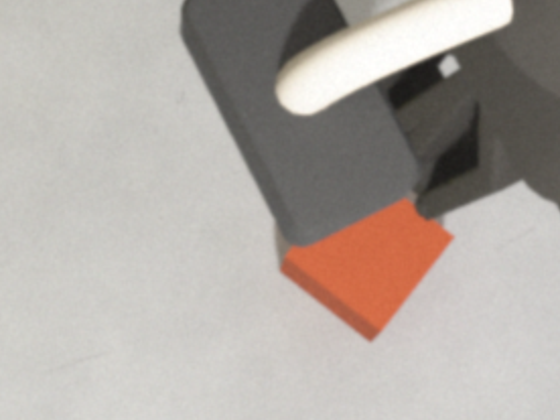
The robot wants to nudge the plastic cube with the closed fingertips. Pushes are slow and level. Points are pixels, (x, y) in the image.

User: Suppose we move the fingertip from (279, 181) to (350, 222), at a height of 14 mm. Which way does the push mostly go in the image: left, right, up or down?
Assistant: right

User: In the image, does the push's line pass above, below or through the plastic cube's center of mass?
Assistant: Above it

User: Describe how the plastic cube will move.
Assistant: It slides, and turns clockwise by about 30° (seen from above).
